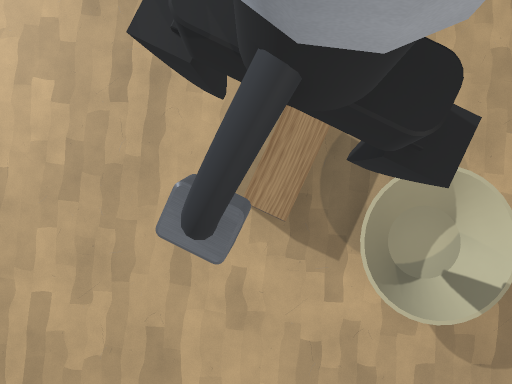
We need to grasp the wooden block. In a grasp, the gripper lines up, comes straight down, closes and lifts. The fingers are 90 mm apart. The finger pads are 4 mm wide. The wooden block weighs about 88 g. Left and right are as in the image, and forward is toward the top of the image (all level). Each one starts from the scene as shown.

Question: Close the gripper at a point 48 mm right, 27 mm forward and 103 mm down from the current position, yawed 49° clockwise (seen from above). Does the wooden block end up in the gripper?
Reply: No.

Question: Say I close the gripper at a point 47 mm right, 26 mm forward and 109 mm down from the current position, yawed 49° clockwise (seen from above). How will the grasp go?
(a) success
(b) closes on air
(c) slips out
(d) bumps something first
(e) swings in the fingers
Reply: c

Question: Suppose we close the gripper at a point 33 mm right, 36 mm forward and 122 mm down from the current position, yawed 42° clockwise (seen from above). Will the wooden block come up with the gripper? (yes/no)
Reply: no

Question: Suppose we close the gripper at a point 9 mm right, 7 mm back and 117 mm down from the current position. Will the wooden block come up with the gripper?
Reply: Yes.

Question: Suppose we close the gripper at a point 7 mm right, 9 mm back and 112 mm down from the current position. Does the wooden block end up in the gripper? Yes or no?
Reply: Yes

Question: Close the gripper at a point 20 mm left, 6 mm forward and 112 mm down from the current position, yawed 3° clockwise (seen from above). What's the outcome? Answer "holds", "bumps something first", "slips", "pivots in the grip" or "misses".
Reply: bumps something first

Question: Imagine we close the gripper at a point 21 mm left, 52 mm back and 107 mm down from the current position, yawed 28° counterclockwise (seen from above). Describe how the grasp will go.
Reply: It slips out as the fingers close.

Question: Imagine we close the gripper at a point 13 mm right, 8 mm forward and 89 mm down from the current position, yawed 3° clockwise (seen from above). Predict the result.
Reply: The fingers miss it, and close on air.

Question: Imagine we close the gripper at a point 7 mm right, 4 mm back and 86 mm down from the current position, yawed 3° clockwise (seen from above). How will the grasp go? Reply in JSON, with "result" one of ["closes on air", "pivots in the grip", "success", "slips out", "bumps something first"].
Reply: {"result": "closes on air"}
